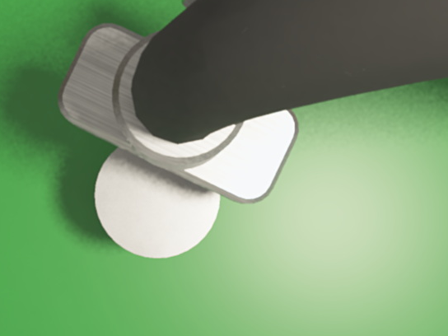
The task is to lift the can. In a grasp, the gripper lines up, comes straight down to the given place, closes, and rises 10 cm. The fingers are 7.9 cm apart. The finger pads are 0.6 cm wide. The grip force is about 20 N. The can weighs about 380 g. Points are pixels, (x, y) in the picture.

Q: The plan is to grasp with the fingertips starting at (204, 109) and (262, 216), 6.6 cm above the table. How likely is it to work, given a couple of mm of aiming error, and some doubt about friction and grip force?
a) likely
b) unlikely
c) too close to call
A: b
